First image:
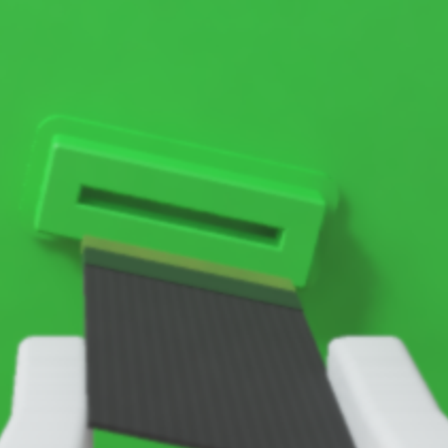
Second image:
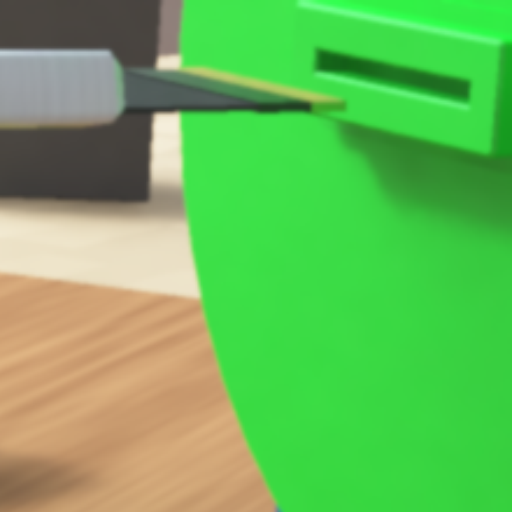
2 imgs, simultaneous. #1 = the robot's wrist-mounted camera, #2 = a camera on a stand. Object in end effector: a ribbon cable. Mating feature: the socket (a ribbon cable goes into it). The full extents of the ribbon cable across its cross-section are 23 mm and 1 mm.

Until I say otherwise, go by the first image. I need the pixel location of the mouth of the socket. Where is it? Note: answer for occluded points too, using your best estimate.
[181, 217]
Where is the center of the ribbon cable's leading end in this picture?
[186, 261]
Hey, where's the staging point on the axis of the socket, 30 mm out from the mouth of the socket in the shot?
[199, 300]
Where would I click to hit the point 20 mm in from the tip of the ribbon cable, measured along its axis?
[201, 324]
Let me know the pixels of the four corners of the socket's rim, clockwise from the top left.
[81, 186], [284, 230], [279, 248], [77, 204]
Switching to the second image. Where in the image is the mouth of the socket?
[389, 77]
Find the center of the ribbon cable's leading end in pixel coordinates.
[273, 89]
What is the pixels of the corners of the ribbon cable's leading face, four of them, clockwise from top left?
[203, 67], [347, 100], [346, 111], [203, 78]
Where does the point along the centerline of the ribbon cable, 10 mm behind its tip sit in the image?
[186, 90]
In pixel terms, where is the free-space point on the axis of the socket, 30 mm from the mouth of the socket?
[132, 79]
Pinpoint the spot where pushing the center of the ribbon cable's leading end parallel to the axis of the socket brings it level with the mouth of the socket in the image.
[388, 87]
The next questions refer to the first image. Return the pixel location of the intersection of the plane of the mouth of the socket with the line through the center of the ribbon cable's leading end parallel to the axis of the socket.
[178, 225]
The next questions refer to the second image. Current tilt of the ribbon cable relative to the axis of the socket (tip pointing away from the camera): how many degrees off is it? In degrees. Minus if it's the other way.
0.3
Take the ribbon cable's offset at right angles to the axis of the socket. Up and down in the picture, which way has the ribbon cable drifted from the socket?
Down
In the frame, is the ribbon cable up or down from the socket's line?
It's down from the line in the frame.
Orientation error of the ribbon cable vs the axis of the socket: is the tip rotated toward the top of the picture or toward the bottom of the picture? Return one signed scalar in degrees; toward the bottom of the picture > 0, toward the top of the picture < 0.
-0.2
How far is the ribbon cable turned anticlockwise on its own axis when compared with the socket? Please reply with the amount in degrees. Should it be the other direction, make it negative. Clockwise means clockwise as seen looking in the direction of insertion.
0.0
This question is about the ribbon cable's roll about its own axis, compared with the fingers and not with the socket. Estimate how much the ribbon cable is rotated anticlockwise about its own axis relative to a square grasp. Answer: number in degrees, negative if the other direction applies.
-12.7
